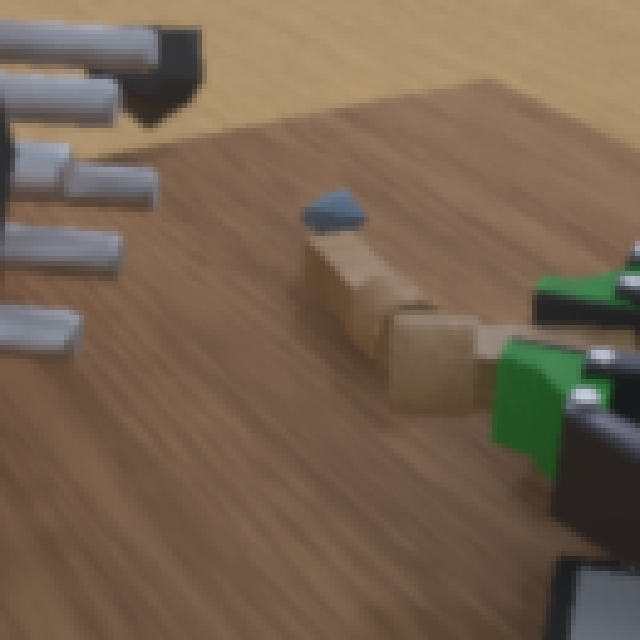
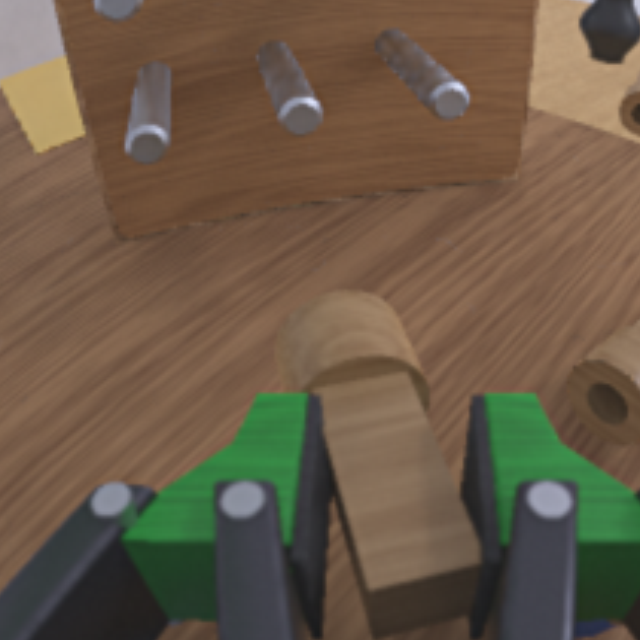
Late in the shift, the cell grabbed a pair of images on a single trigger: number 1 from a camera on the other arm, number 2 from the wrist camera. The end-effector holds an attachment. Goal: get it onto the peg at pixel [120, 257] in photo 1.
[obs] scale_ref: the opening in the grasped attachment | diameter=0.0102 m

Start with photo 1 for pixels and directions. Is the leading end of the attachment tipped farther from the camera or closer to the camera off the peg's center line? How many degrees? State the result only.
Farther, 1 degree
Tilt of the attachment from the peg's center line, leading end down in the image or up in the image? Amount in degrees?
Down, 2 degrees
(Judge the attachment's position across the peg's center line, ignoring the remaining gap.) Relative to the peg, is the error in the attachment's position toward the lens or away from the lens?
Away from the lens
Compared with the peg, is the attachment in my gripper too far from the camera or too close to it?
It's too far from the camera.
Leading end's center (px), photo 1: (391, 363)
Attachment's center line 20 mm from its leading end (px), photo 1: (492, 368)
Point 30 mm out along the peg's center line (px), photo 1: (268, 270)
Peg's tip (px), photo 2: (302, 118)
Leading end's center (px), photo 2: (338, 342)
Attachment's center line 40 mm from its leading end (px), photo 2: (407, 544)
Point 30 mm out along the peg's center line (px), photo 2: (328, 178)
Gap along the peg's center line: 56 mm
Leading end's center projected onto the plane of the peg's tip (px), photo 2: (288, 187)
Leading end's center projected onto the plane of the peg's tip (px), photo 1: (118, 338)
